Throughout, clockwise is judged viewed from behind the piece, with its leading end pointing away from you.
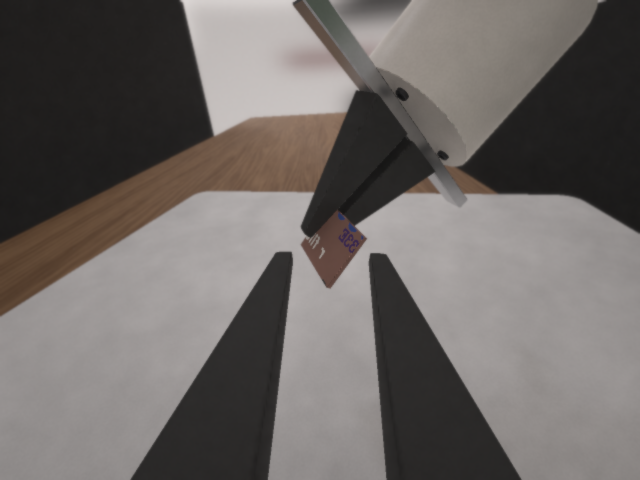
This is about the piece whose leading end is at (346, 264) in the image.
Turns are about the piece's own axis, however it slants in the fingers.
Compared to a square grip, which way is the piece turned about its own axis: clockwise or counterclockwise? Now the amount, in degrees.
7° clockwise
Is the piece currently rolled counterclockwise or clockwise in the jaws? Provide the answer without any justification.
Clockwise
